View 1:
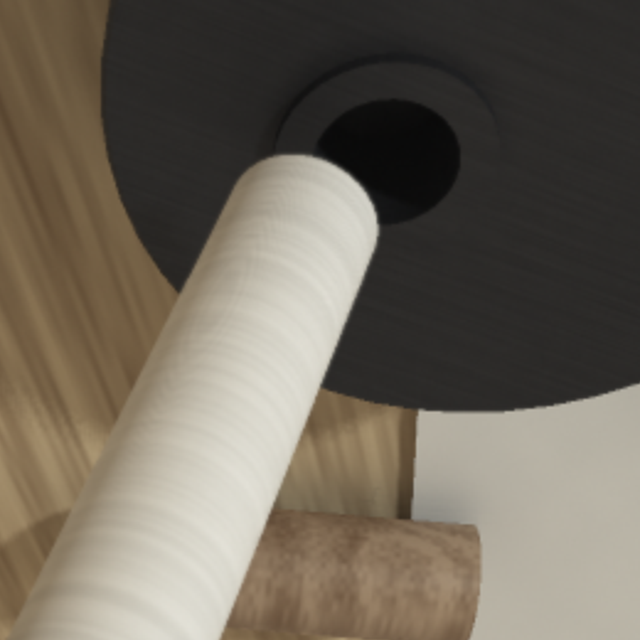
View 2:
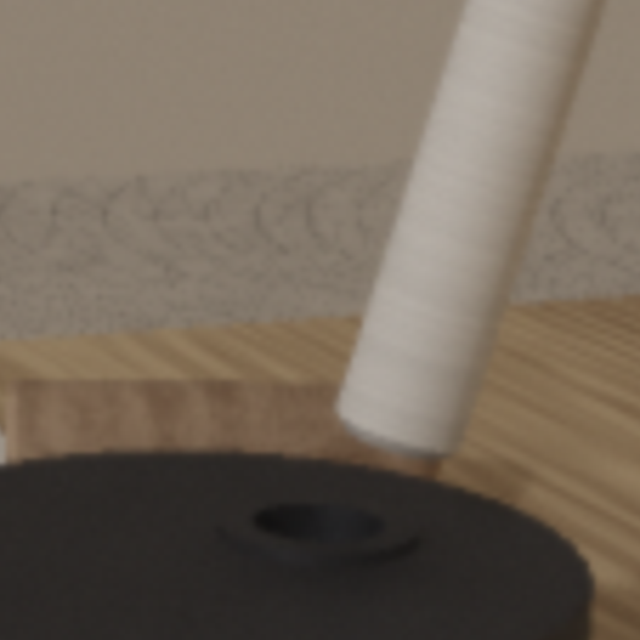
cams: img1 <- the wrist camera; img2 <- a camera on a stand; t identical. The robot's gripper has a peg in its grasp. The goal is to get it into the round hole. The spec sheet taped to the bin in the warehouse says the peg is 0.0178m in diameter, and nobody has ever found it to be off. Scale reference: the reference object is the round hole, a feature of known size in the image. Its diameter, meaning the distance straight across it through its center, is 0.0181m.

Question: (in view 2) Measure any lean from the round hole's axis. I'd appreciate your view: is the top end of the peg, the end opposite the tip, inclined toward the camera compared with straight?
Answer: No

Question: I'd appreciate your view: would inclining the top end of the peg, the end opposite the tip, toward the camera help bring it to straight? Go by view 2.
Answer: Yes

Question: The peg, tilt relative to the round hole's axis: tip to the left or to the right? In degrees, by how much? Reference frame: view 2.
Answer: 14.6° left

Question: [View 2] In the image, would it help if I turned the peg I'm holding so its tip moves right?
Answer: Yes

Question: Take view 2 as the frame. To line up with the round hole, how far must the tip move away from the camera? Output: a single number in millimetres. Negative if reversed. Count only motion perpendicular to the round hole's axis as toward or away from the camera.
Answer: -1.1

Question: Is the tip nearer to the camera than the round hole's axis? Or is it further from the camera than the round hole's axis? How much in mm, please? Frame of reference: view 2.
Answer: 1.1 mm further
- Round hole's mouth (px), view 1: [385, 164]
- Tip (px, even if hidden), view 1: [307, 212]
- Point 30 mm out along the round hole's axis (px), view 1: [392, 330]
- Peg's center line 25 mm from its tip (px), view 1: [245, 349]
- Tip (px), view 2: [394, 441]
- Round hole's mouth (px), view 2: [318, 522]
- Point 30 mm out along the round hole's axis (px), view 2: [329, 306]
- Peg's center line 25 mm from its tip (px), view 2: [450, 267]
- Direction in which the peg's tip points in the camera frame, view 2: [-0.30, 0.95, 0.07]
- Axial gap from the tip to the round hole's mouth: 11.5 mm
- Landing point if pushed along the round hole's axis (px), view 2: [389, 524]
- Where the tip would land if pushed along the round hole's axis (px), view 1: [307, 152]
